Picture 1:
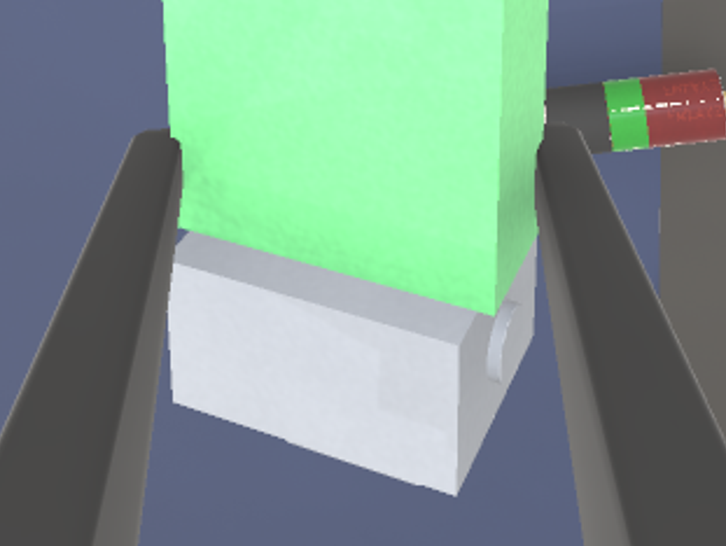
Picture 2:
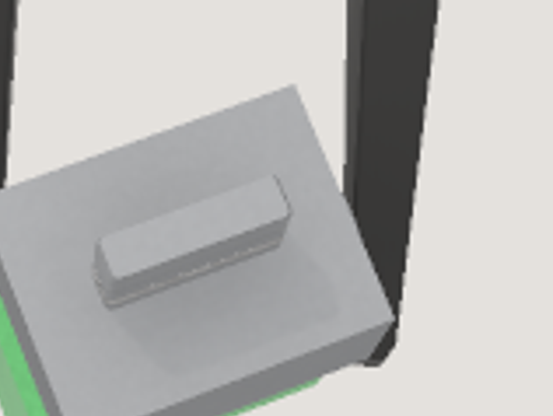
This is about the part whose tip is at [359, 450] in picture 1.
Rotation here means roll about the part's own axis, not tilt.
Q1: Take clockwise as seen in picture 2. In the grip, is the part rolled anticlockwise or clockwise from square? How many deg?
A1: anticlockwise, 24 deg
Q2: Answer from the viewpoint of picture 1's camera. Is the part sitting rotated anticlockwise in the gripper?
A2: no
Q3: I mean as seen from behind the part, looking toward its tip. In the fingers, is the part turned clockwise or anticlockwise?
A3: clockwise
